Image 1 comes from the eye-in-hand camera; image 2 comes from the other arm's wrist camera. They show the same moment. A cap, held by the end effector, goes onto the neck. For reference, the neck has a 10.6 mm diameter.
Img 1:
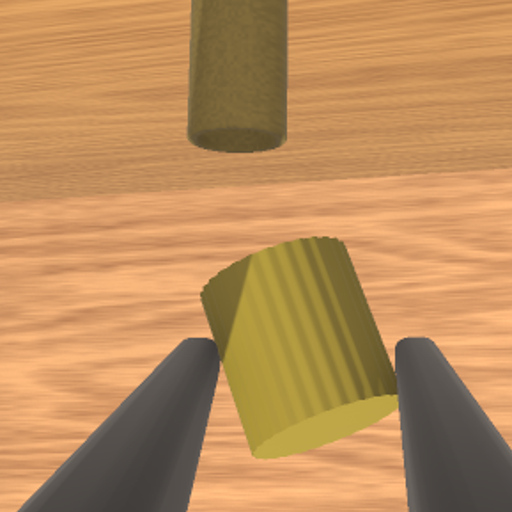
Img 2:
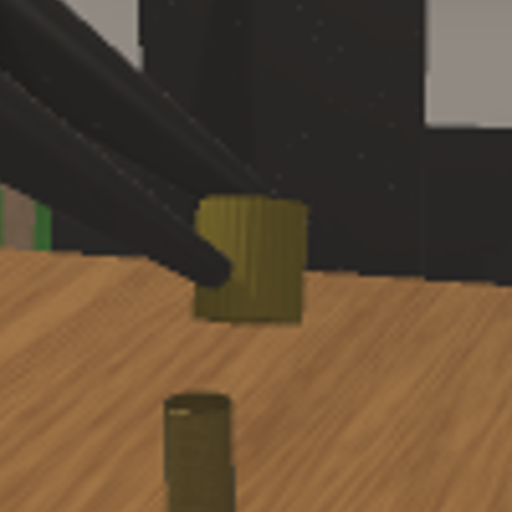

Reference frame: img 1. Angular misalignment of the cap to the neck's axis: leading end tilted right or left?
Left

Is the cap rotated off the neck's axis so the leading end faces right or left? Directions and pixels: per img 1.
Left

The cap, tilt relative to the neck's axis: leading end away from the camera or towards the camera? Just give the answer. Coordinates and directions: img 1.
Away

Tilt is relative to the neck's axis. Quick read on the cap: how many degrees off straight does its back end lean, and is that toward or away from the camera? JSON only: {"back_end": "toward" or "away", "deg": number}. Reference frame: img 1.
{"back_end": "toward", "deg": 10}

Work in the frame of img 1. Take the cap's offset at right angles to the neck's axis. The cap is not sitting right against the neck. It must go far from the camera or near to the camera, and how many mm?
Near to the camera, by 6 mm.

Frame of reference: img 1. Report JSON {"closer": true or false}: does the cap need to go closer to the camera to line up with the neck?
{"closer": true}
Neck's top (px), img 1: (237, 140)
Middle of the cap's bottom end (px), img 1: (273, 272)
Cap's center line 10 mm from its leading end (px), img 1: (304, 358)
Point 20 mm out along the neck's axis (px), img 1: (233, 331)
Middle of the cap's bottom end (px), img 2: (247, 321)
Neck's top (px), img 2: (198, 402)
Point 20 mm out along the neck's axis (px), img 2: (195, 274)
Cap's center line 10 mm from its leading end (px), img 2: (251, 254)
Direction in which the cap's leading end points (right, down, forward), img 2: [-0.05, 0.99, -0.14]
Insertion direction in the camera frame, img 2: [0.01, 0.97, 0.23]
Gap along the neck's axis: 13 mm
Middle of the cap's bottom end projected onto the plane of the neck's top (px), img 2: (248, 402)
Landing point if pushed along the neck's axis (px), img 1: (274, 156)

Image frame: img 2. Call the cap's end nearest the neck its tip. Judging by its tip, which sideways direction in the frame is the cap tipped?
Left

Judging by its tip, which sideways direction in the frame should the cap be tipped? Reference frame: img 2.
Right
